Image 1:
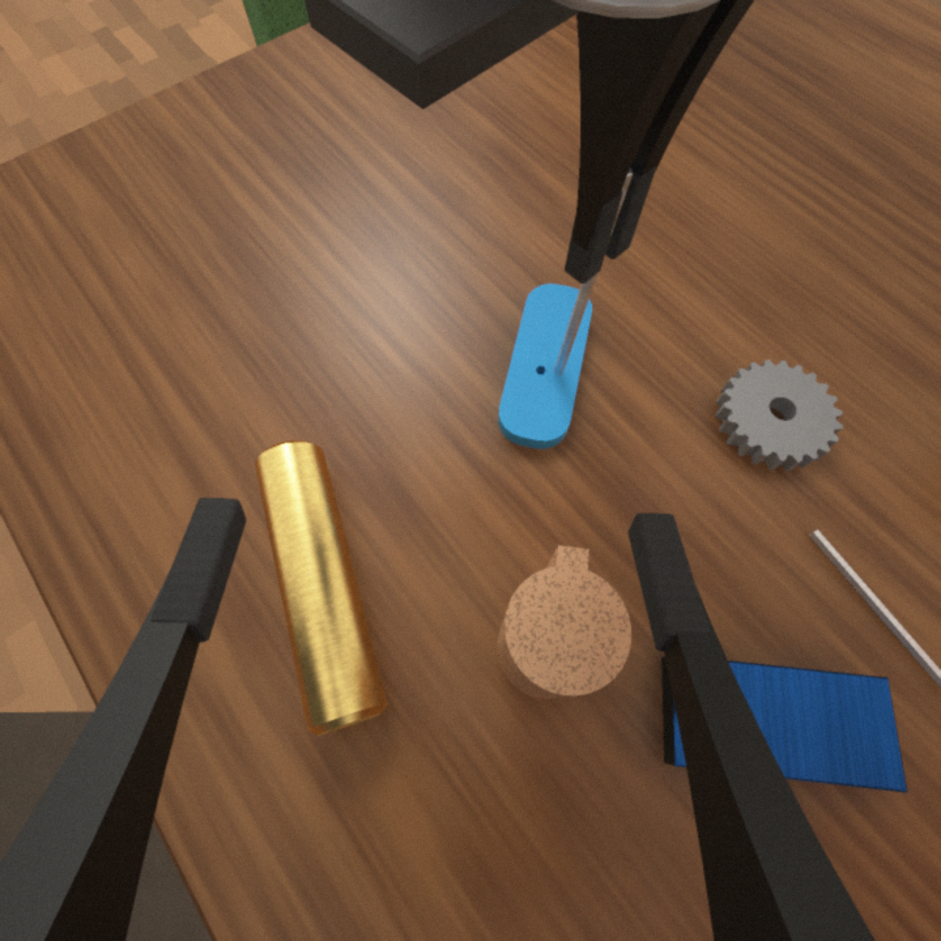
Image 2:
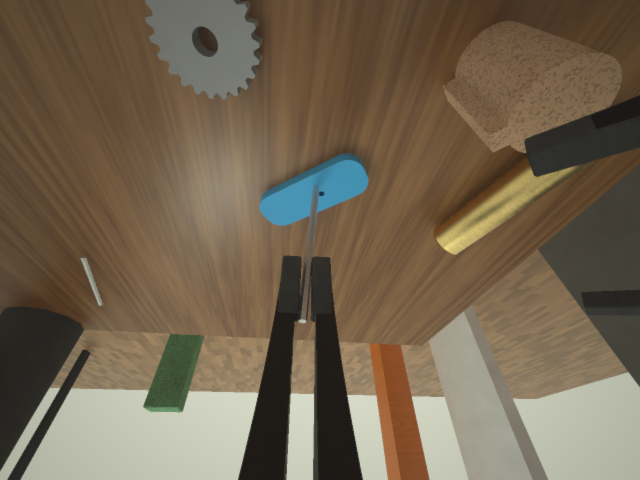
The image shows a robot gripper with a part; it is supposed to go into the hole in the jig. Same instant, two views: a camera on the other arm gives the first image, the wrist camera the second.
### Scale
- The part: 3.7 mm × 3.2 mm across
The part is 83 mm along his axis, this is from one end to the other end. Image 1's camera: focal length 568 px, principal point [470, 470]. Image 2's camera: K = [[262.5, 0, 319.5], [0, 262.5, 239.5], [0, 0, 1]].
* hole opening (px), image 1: [541, 370]
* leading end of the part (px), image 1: [558, 372]
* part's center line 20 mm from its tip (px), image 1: [569, 338]
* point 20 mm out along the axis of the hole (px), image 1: [547, 337]
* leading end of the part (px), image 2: [316, 187]
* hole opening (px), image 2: [321, 193]
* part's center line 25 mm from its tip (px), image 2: [313, 215]
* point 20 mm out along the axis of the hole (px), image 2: [322, 216]
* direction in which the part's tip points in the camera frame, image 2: [0.05, -0.73, 0.68]
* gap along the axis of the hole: 1 mm
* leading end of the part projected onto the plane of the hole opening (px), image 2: [316, 186]
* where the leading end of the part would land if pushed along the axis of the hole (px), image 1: [557, 373]
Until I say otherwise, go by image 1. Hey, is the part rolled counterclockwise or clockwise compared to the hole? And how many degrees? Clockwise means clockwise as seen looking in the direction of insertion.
Can't tell exactly from this view: somewhere between 40 deg clockwise and 4 deg clockwise. I'd look again from closer, or from another side.
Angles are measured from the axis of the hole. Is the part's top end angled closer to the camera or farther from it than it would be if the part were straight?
It's angled farther from the camera.
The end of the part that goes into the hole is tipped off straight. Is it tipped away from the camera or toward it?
toward
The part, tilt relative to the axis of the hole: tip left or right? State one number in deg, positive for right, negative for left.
-3
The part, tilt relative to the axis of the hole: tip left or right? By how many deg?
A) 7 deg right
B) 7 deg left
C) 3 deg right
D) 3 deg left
D
